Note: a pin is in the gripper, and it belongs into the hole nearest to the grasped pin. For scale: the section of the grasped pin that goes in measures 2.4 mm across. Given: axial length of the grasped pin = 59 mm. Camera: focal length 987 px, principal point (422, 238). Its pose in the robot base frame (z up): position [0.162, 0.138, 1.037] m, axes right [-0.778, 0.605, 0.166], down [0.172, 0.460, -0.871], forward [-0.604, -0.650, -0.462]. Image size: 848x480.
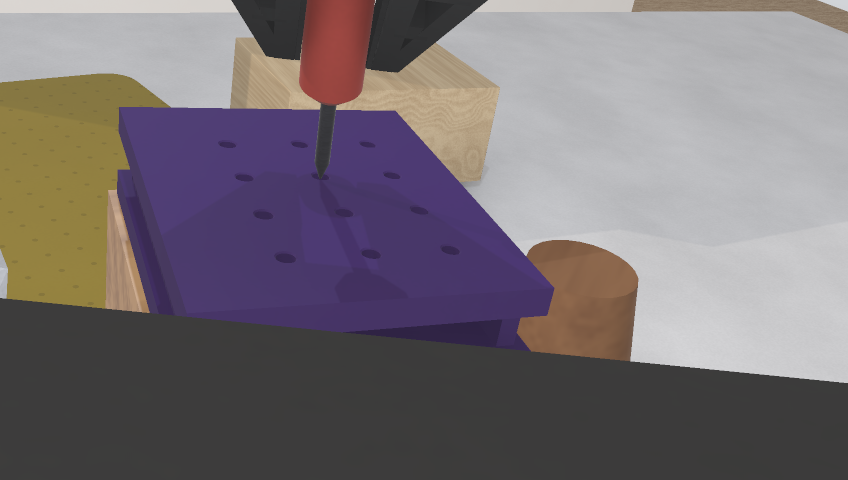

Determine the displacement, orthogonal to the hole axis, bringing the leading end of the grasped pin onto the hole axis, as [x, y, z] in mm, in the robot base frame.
[-0.9, -1.1, 0.0]

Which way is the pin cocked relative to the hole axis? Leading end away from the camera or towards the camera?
Away

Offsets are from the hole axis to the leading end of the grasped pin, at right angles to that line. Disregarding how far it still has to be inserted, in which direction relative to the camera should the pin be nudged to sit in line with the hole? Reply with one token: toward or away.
away

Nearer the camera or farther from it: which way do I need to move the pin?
Farther from it.

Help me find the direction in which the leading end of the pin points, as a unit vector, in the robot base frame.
[-0.19, -0.25, -0.95]

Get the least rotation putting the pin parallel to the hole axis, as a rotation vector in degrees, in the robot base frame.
[14, -11, 0]

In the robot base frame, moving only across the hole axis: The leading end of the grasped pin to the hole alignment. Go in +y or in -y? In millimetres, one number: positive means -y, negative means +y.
1.1

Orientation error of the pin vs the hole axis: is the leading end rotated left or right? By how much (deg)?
Right, 1°

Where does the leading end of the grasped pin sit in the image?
(320, 178)

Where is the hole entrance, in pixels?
(320, 175)

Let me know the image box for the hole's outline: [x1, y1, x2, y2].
[312, 172, 329, 179]

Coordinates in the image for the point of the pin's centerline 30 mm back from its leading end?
(338, 21)

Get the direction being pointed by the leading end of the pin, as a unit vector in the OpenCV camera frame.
[-0.16, 0.68, 0.72]

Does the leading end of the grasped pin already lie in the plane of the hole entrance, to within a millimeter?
Yes

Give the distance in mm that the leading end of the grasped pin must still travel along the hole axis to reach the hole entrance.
0.2 mm

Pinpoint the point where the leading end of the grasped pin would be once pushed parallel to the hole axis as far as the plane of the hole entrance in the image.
(320, 179)

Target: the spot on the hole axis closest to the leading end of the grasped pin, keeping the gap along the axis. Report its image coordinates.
(321, 174)

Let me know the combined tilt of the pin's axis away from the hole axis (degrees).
18°
